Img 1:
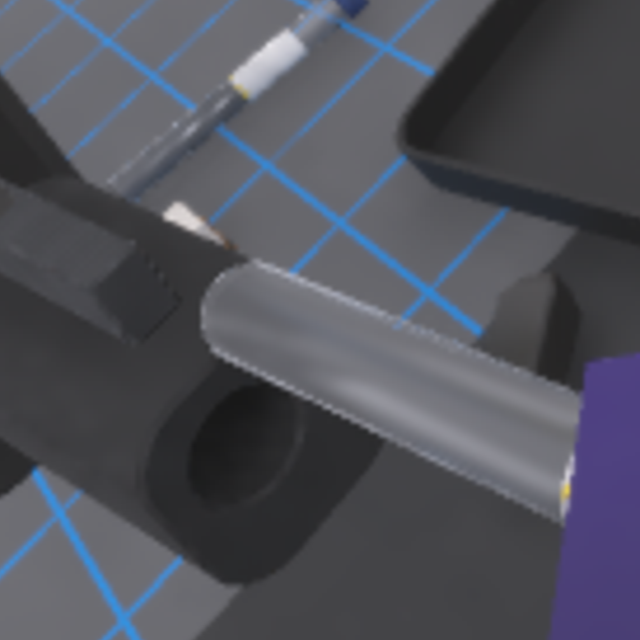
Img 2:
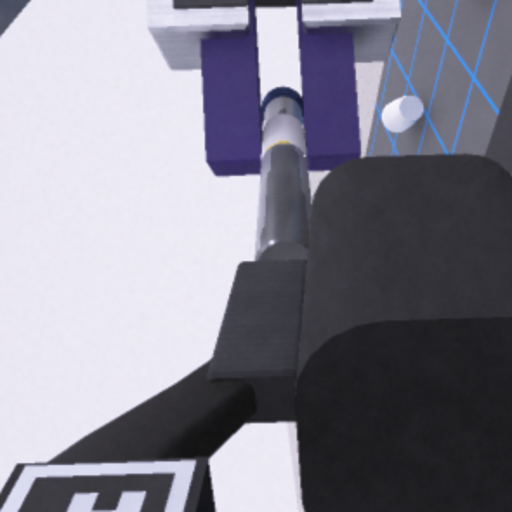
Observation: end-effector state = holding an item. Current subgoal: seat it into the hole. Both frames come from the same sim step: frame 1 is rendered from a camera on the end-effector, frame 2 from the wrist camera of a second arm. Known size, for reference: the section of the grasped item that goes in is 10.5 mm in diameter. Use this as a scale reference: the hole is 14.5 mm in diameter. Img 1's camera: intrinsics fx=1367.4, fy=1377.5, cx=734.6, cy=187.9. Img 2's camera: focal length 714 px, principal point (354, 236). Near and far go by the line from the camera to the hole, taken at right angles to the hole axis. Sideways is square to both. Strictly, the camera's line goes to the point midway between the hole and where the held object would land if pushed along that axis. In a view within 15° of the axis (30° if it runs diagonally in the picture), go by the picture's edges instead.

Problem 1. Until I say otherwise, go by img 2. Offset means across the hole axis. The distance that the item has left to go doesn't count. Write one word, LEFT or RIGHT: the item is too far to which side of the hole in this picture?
LEFT
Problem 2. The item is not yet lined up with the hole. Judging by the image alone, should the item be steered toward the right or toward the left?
Toward the right
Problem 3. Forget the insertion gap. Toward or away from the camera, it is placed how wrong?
Too far away from the camera
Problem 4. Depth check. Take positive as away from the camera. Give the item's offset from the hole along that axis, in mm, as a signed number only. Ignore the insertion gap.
+8.1
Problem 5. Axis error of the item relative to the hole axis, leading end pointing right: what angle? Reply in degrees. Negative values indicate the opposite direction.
4
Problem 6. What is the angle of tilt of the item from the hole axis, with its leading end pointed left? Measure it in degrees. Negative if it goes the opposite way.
-4
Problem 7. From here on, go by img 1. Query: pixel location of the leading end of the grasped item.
(240, 308)
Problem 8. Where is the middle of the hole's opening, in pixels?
(249, 445)
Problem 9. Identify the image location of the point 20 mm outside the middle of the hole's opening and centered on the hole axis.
(373, 517)
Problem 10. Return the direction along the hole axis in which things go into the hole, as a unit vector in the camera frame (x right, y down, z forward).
[-0.82, -0.28, 0.49]
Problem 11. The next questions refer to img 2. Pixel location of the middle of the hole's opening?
(393, 228)
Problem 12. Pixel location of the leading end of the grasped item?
(286, 267)
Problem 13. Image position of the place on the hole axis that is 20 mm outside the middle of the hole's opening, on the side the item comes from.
(385, 182)
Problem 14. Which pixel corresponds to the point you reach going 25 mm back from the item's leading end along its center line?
(285, 208)
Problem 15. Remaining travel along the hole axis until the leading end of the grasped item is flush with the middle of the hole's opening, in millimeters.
2.5 mm
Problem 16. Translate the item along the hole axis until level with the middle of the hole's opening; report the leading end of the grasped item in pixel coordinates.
(285, 274)
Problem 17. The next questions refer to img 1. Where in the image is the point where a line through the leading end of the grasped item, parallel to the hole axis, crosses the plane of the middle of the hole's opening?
(225, 300)
